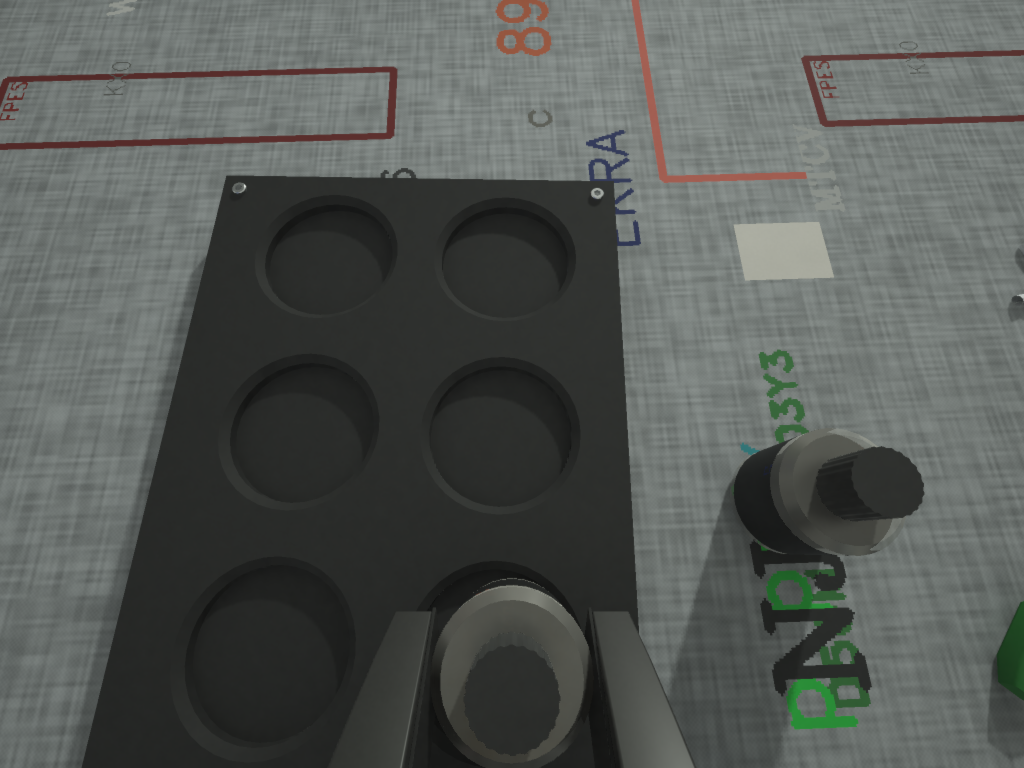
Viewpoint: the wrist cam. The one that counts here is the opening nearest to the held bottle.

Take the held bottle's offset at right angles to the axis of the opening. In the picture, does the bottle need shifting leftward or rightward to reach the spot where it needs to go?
It needs shifting leftward.
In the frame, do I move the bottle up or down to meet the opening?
down
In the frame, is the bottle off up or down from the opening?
up
